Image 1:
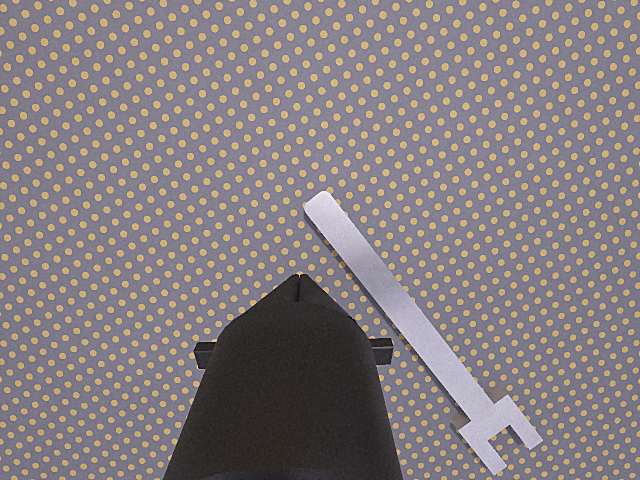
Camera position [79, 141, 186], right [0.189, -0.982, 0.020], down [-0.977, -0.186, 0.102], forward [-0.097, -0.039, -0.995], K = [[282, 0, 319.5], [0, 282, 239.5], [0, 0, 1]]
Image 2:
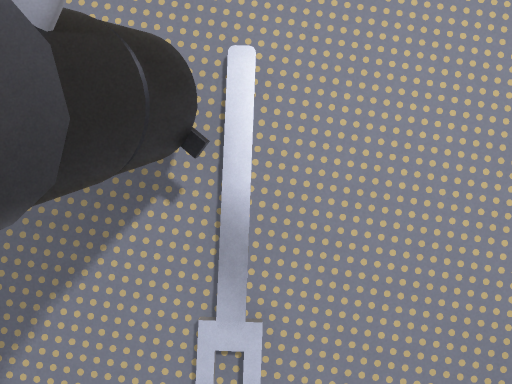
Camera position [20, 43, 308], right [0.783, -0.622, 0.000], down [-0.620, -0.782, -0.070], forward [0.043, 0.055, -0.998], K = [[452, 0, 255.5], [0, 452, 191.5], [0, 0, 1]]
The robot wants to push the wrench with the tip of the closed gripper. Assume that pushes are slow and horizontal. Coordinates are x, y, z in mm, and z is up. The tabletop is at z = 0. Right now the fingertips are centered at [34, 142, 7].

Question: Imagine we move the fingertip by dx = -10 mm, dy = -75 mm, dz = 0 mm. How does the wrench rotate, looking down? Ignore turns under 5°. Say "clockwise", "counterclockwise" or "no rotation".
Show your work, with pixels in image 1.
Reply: The push goes from [300, 280] to [408, 315].
In image 1, it goes mostly right.
The center of mass is at [427, 343].
The push's line passes above the center of mass.
Pushing right, above the center of mass, turns it clockwise.
Answer: clockwise

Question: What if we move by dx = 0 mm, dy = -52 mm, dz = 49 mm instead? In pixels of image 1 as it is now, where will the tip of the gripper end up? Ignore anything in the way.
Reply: [401, 324]

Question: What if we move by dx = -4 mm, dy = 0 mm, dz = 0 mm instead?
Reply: [298, 286]

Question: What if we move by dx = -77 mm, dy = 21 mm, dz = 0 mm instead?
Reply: [248, 385]

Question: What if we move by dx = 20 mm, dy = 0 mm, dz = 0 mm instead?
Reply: [305, 250]

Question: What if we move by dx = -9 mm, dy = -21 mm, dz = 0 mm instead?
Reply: [328, 299]
